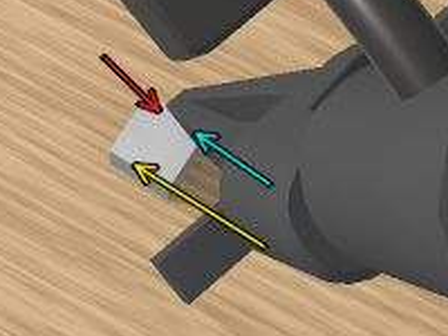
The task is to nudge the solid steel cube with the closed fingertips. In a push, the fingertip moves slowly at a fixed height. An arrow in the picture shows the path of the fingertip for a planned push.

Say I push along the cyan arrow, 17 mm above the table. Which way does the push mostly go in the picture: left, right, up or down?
left

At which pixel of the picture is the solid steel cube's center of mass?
[157, 147]

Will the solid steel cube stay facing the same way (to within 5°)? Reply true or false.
false
